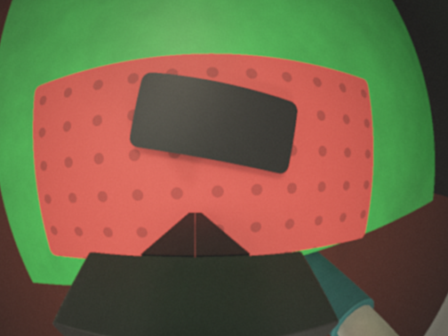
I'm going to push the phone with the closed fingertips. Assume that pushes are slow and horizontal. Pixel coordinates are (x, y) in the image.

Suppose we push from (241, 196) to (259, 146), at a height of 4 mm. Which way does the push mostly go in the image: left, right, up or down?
up

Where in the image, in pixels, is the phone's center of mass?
(216, 120)

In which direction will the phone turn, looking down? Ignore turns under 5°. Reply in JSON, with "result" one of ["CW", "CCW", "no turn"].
{"result": "CCW"}
